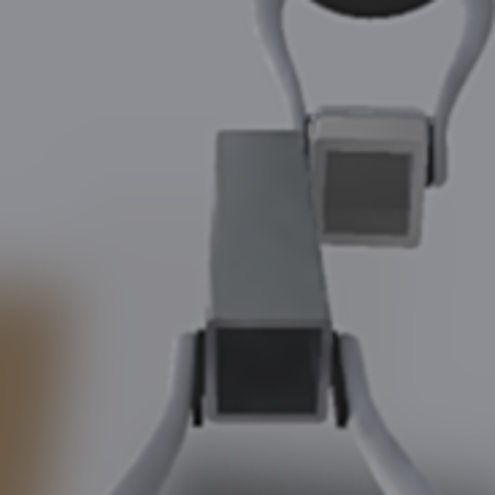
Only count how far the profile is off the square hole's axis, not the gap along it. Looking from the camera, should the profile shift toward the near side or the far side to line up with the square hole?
Far side
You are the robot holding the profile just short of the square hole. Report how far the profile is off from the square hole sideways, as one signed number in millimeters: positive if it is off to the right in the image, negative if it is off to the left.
-26 mm
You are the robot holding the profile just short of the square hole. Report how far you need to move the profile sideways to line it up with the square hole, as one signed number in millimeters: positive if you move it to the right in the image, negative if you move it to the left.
+26 mm
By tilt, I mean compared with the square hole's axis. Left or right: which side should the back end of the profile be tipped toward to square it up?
Left
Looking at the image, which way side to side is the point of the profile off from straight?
Left
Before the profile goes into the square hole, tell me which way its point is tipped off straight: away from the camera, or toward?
Toward
